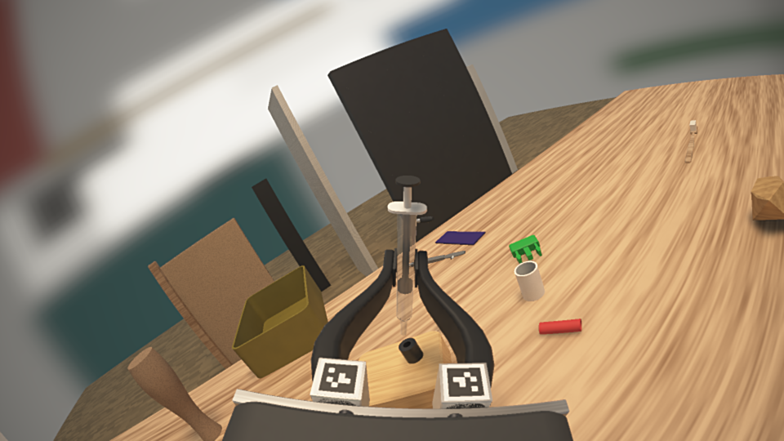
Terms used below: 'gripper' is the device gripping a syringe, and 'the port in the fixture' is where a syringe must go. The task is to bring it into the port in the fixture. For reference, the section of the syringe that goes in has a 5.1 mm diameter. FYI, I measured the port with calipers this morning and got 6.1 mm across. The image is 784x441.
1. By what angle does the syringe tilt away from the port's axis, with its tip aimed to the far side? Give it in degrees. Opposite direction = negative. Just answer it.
+19
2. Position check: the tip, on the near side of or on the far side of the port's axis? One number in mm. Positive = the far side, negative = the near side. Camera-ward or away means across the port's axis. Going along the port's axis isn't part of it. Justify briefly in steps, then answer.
Tip at [403, 333], port at [406, 344]
Gap along the axis ≈ 10.3 mm
Pushed straight in, it lands at [409, 343]
Its miss has a component of 0.7 px to the near side
Scale that way ≈ 0.84 px/mm
Offset = 0.7 / 0.84 = 0.8 mm
Final answer: -0.8
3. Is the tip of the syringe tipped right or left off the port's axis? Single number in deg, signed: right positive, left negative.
-21
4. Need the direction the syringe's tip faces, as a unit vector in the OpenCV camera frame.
[0.00, 0.87, 0.49]
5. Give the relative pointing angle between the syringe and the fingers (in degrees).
90
